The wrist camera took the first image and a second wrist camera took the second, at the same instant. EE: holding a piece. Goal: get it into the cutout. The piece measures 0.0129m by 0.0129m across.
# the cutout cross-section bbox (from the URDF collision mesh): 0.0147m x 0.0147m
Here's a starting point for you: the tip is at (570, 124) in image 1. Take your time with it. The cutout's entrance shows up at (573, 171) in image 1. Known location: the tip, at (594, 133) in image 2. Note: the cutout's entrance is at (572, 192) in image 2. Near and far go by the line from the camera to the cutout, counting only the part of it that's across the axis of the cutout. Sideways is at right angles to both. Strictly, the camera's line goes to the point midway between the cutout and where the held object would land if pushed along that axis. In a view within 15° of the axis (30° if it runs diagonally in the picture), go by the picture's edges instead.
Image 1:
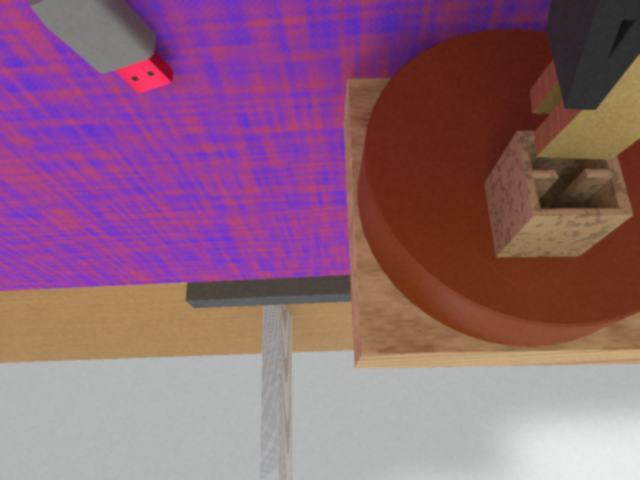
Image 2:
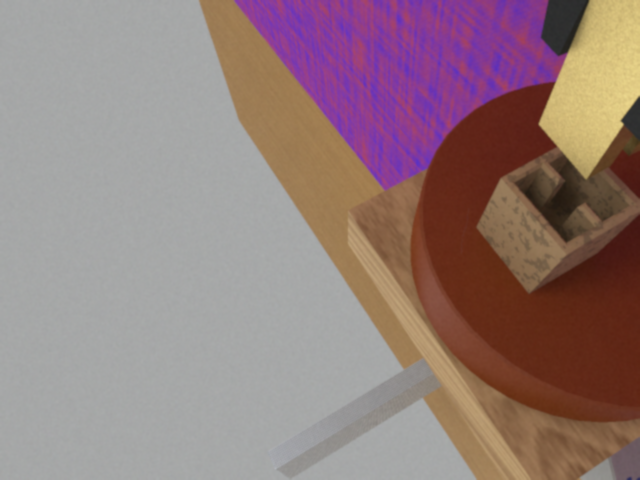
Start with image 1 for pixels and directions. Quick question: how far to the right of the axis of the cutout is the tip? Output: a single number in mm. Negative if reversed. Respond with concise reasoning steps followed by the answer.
Tip at (570, 124), cutout at (573, 171)
Gap along the axis ≈ 10.0 mm
Pushed straight in, it lands at (545, 155)
Its miss has a component of 31.6 px to the left
Scale that way ≈ 5.45 px/mm
Offset = 31.6 / 5.45 = 5.8 mm
=> -5.8
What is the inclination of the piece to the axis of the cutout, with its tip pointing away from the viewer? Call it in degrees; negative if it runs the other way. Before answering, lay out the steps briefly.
Tip at (570, 124)
10 mm back along its center line: (601, 92)
If it were straight, that would be at (599, 85)
The difference has a component of 4.5 px toward the viewer
At about 5.07 px/mm, that's 4.5 / 5.07 = 0.9 mm
Its rear end leans asin(0.9 / 10) = 5° that way, so its tip points away from the viewer
=> 5
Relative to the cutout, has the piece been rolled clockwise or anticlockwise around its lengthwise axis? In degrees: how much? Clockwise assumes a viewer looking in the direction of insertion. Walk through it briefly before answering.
Across its tip, its midline runs from (533, 122) to (606, 125)
Matched to the cutout, that would run from (533, 124) to (606, 123)
So it's rolled about 3° clockwise
=> 3° clockwise
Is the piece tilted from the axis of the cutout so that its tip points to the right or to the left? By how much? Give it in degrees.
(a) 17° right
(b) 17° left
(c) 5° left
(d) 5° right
c
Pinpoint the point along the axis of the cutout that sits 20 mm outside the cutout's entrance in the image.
(633, 105)
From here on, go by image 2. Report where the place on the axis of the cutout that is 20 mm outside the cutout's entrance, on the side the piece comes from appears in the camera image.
(624, 124)
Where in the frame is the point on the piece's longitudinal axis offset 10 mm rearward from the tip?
(615, 97)
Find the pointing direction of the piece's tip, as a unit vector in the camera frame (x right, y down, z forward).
[0.16, 0.35, 0.92]
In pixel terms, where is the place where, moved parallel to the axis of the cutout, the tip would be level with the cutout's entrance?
(571, 165)
